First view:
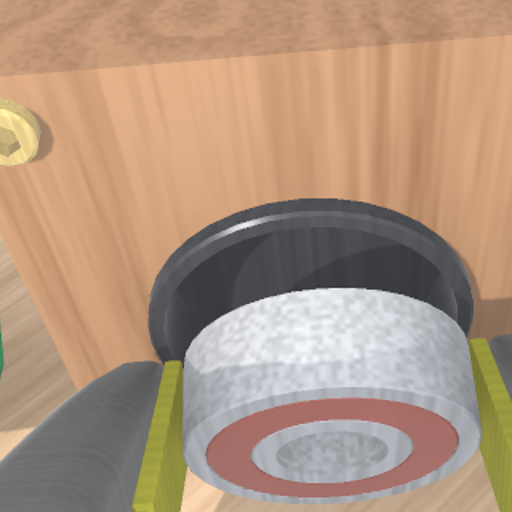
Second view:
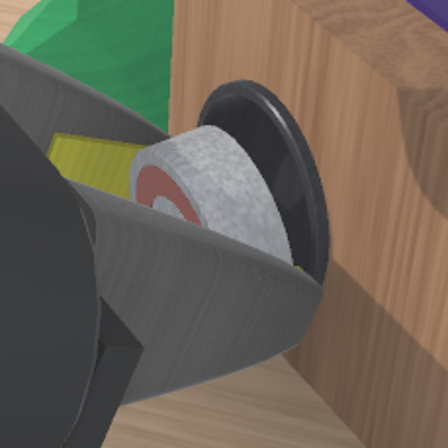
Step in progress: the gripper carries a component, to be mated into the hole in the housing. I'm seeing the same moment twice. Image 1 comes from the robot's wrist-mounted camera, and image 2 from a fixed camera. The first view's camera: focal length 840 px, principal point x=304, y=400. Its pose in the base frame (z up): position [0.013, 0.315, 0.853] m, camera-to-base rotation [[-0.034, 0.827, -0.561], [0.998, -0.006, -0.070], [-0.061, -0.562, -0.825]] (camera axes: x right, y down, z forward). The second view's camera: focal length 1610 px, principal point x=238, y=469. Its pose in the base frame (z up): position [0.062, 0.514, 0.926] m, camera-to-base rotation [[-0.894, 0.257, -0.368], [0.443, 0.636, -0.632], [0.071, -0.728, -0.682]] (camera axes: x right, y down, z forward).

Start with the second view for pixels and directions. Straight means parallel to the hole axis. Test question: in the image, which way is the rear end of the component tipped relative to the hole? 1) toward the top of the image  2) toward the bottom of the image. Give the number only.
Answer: 2
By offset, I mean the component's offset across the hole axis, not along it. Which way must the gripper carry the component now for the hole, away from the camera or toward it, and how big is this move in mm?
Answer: Toward the camera, 0.8 mm.
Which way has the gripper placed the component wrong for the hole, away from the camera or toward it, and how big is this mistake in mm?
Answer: Away from the camera, 0.8 mm.
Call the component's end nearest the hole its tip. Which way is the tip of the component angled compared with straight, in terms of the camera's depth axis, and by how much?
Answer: Toward the camera, 5°
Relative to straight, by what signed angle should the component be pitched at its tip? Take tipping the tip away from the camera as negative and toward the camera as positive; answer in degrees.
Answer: -5°
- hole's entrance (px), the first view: x=311, y=334
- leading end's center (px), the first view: x=326, y=368
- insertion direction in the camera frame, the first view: [-0.04, -0.82, 0.57]
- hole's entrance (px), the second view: x=252, y=202
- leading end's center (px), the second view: x=239, y=226
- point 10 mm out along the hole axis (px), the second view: x=202, y=215
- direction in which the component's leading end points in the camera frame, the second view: [0.86, -0.40, 0.32]
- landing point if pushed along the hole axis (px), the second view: x=255, y=221
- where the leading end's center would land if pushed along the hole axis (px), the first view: x=324, y=348
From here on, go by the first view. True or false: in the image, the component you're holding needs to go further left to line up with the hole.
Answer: True
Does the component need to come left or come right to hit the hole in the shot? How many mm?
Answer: Left, 1.6 mm
